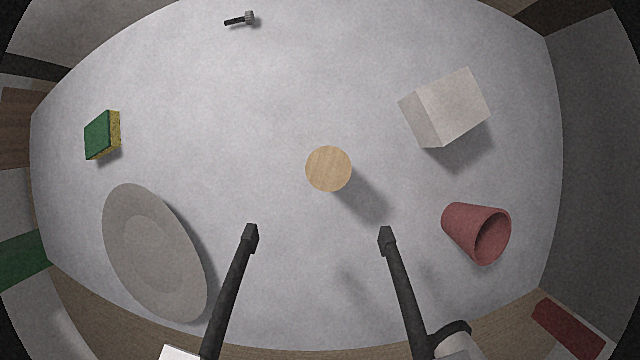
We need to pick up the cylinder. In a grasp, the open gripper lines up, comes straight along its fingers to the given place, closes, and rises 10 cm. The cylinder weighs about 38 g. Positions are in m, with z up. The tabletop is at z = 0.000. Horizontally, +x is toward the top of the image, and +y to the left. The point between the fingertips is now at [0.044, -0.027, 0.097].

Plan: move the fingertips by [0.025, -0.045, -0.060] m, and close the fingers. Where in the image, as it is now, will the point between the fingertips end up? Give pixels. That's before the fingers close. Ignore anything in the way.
[369, 182]

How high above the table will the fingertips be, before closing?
0.037 m

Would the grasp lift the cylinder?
No
